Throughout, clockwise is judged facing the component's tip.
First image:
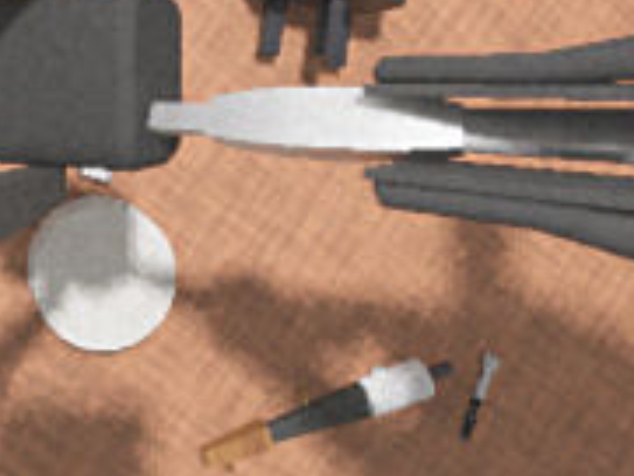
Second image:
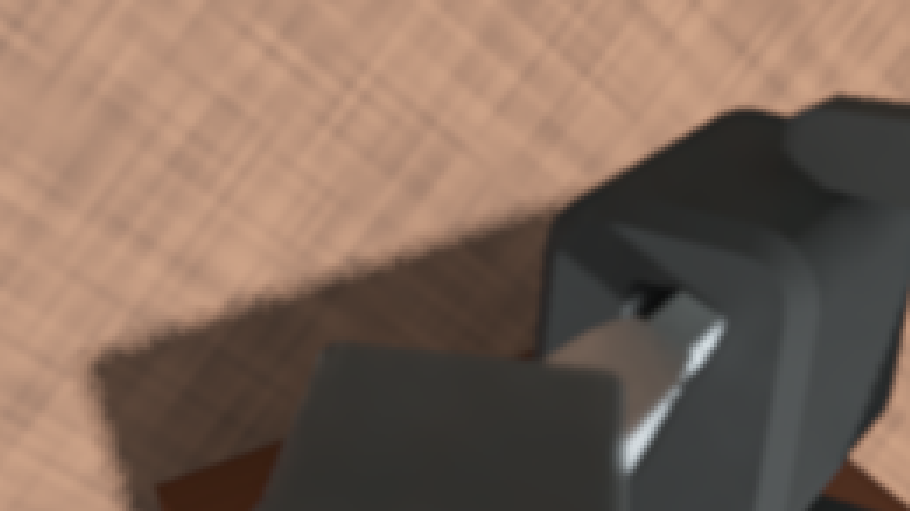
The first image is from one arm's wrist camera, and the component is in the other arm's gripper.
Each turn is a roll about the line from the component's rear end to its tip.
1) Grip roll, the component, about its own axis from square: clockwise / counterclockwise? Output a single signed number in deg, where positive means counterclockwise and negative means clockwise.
21.0
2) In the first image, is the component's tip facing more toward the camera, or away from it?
away
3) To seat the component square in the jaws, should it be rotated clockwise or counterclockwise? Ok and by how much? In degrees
21.0 degrees clockwise
